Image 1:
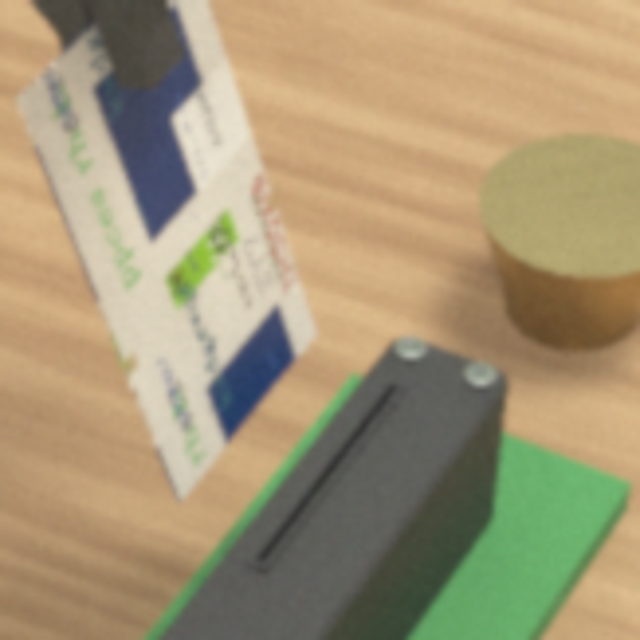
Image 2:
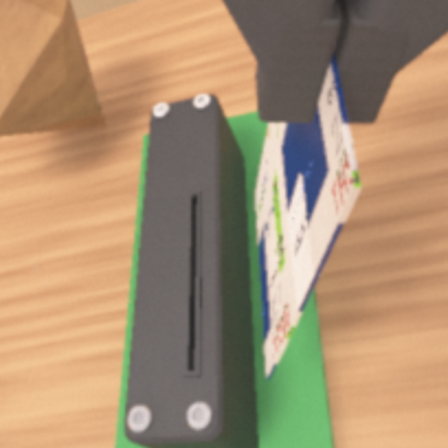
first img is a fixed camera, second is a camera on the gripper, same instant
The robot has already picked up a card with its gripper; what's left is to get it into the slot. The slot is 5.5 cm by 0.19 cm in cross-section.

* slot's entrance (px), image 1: [329, 470]
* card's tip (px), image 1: [249, 416]
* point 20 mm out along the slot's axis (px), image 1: [331, 394]
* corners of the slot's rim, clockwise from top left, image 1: [390, 384], [398, 387], [264, 561], [256, 558]
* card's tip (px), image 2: [261, 277]
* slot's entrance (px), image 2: [192, 273]
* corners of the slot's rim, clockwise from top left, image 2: [191, 196], [197, 195], [194, 369], [187, 369]
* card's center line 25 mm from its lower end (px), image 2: [273, 233]
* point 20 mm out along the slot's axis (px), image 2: [168, 243]
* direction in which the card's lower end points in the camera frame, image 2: [0.00, 0.59, 0.81]
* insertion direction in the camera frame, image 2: [0.33, 0.56, 0.76]
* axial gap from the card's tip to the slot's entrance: 1 mm
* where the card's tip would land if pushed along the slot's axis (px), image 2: [262, 278]
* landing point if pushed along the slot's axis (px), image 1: [249, 420]
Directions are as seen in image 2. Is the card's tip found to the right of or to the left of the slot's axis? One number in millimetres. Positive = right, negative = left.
20
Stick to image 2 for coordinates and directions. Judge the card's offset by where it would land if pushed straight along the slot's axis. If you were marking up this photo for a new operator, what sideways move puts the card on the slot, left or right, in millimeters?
Left, 20 mm
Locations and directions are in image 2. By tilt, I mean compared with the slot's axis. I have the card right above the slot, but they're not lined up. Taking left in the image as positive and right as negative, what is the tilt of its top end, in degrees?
-19°
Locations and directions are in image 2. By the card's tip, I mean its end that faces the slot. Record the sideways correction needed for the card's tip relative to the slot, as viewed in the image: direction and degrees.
Right, 19°
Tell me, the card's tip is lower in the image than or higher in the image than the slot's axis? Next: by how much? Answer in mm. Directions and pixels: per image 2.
lower, 5 mm
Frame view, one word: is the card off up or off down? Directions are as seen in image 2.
down
